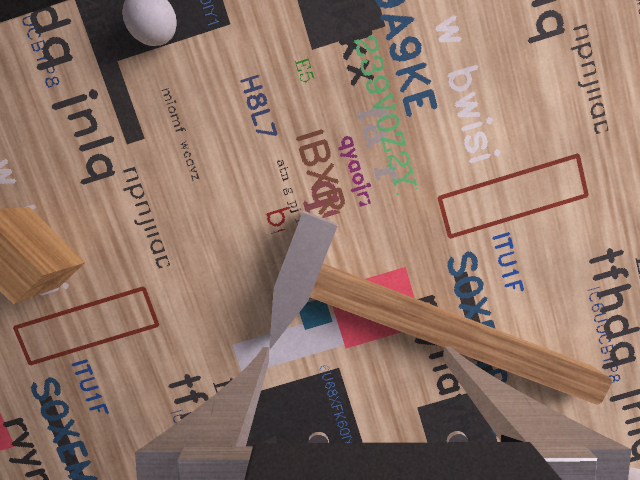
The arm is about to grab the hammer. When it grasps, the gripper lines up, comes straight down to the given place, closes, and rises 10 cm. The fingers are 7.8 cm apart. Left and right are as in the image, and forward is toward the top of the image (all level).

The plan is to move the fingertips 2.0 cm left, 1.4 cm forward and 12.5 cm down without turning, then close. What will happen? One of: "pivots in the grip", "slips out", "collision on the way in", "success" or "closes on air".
success
